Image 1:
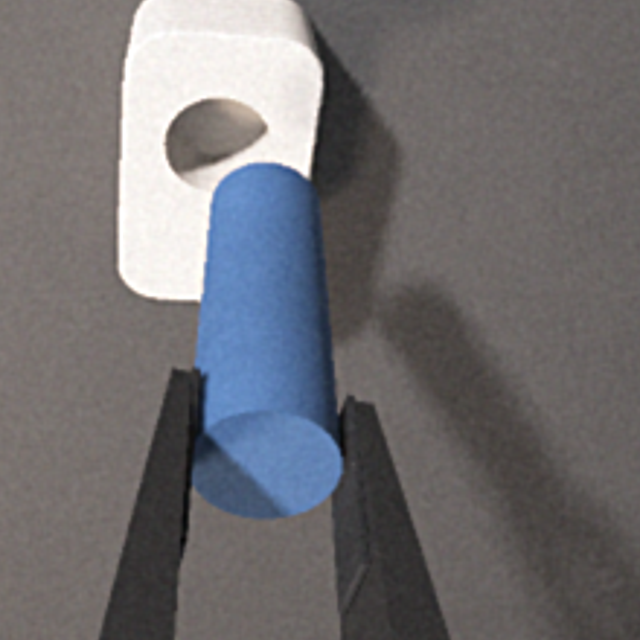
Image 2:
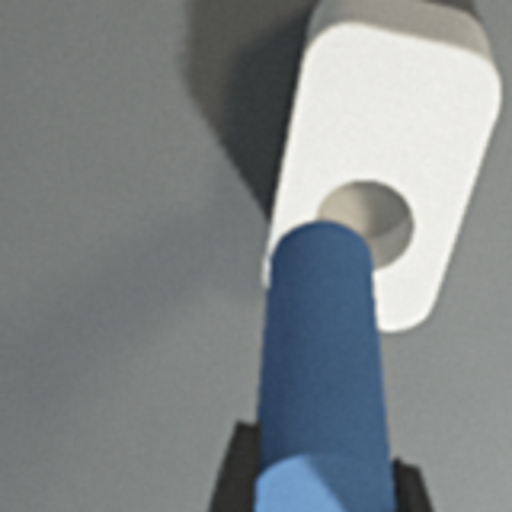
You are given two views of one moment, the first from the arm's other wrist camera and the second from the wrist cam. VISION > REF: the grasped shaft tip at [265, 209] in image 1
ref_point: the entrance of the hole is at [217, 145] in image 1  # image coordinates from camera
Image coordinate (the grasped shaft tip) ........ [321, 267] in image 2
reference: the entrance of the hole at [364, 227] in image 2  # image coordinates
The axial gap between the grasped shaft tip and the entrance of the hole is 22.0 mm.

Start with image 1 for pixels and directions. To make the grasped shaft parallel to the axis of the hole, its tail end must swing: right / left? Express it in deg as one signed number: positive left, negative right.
-3
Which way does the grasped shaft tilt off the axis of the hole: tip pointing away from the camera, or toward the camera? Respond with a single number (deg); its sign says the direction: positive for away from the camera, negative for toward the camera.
+1
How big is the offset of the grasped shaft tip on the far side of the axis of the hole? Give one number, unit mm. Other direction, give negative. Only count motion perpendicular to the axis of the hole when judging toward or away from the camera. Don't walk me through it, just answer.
+2.1
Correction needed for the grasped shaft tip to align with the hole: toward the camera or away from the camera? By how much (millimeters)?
Toward, 2.1 mm
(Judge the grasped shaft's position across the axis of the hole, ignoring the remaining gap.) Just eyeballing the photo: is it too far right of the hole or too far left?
It's too far right.
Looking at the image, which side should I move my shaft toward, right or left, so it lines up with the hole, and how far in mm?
Left, 8.1 mm
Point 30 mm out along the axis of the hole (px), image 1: [219, 226]
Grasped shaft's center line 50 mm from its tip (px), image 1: [264, 393]
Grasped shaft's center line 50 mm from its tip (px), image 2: [321, 439]
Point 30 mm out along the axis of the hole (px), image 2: [362, 302]
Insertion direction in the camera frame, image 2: [0.05, -0.64, 0.77]
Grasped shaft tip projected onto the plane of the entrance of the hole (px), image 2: [326, 215]
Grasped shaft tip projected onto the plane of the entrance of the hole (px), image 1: [259, 152]
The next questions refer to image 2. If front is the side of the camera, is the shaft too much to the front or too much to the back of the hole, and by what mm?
Too much to the front, 2.2 mm.
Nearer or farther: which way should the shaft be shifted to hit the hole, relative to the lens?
Farther
